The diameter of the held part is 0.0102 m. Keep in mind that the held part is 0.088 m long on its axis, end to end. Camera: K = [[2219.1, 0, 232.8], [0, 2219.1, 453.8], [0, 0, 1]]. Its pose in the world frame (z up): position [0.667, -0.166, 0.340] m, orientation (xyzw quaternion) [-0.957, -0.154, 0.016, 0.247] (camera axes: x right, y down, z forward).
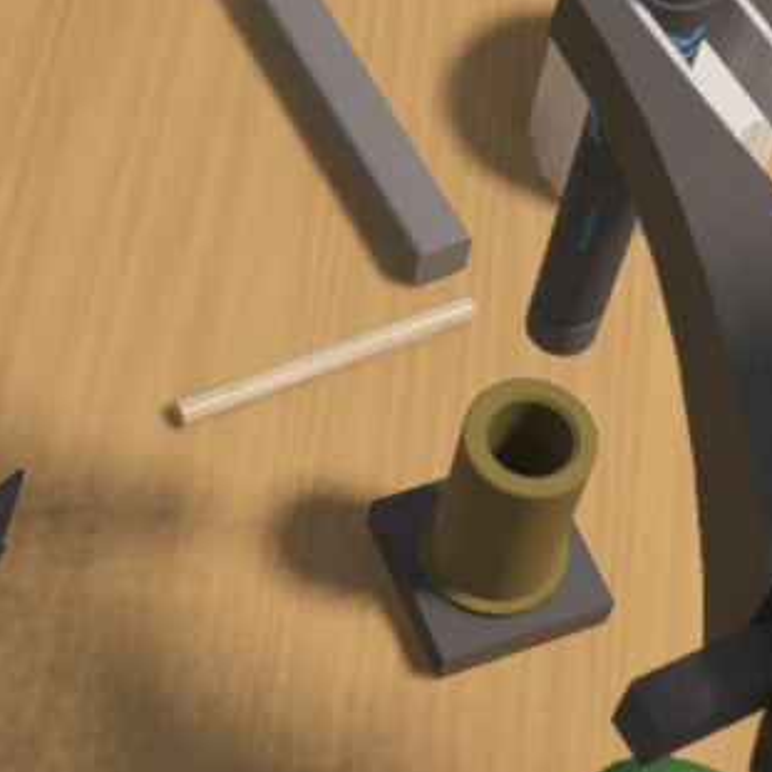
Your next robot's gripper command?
It's lined up and straight, so push it straight in.
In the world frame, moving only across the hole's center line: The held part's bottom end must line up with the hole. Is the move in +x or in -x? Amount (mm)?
+x, 0.9 mm
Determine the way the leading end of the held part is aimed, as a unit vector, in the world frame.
[0.00, 0.00, -1.00]
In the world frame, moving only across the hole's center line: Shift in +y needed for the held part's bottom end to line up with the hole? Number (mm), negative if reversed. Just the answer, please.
+0.8
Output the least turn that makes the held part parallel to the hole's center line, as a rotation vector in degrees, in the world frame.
[0, 0, 0]
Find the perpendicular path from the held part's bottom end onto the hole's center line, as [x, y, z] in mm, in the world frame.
[0.9, 0.8, 0.0]
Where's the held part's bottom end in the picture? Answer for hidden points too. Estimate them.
x=559, y=329
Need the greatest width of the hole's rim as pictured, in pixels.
89 px
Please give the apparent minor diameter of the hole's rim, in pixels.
76 px
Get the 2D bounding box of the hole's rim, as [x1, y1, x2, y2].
[486, 397, 574, 474]
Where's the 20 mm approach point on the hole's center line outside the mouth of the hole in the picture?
x=553, y=368
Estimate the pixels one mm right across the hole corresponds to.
6.6
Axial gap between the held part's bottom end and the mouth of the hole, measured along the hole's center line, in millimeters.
31.5 mm
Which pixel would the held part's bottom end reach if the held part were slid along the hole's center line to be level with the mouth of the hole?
x=523, y=438
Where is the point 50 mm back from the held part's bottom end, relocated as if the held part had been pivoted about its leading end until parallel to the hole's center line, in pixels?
x=632, y=108
